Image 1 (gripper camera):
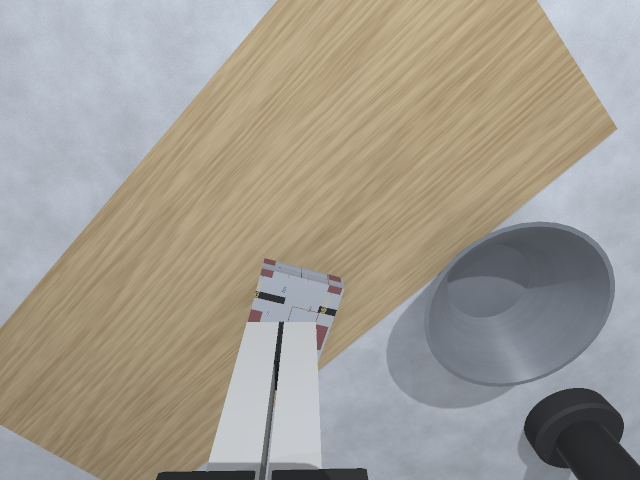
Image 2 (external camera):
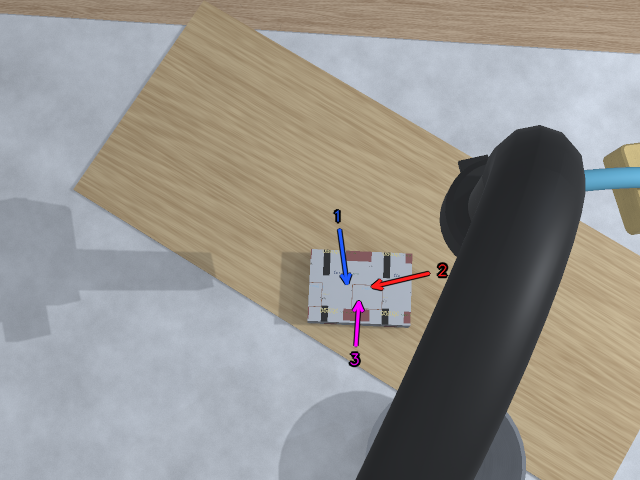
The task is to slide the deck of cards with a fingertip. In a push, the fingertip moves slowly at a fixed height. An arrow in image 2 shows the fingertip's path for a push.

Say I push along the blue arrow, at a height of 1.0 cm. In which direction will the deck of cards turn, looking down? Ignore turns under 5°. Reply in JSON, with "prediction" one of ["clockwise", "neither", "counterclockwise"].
{"prediction": "counterclockwise"}
